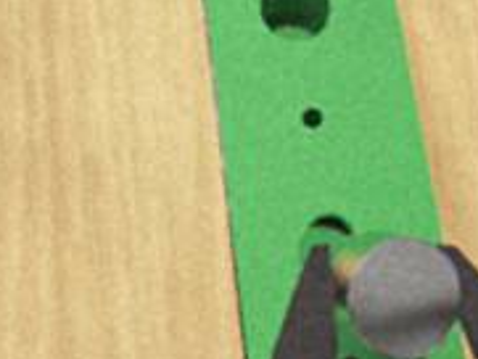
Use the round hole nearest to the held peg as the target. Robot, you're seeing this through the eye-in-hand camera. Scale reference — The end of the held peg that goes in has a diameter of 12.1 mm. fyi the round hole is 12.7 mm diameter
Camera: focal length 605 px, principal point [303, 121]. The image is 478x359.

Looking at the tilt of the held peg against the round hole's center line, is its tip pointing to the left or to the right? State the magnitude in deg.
Left, 7 degrees
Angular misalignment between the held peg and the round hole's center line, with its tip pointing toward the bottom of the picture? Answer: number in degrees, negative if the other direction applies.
-10
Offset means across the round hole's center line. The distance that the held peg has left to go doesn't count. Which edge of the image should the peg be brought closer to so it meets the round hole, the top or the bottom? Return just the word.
top
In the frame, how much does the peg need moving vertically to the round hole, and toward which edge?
3 mm, toward the top edge
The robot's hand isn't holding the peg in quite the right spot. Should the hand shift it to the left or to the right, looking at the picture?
It should shift it to the right.
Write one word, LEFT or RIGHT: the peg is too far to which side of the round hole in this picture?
LEFT
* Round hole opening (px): [330, 238]
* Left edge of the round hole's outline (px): [307, 237]
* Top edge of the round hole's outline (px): [330, 214]
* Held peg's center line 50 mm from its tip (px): [384, 285]
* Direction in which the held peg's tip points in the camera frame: [-0.22, 0.06, 0.97]
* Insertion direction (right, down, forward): [-0.11, 0.23, 0.97]
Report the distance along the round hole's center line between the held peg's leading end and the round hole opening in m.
Unclear from nearly end-on: about 0.000 to 0.011 m. A look from the side would settle it.
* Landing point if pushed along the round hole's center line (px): [319, 248]
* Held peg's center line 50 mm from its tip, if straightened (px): [354, 240]
